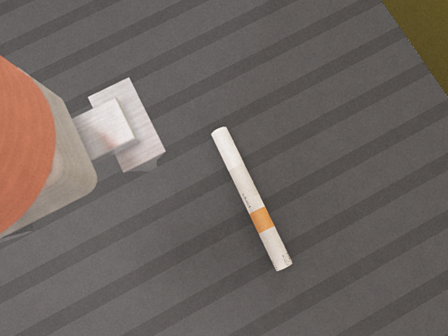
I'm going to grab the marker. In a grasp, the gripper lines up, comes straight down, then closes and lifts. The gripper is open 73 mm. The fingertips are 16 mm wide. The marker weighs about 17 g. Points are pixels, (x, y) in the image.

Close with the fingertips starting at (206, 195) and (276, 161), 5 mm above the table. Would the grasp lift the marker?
Yes
